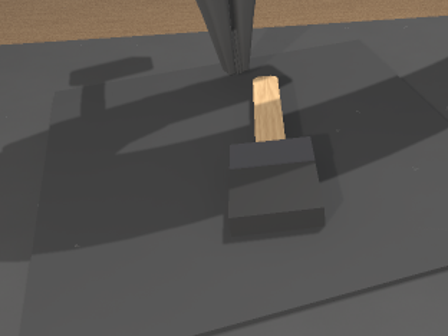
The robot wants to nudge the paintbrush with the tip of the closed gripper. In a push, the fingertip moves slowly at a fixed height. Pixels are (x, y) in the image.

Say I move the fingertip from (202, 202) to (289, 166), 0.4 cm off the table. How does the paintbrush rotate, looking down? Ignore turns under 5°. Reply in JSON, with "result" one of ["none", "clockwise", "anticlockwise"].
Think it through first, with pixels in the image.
In the image, it goes mostly right.
The center of mass is at (271, 153).
The push's line passes below the center of mass.
Pushing right, below the center of mass, turns it counterclockwise.
Answer: {"result": "anticlockwise"}
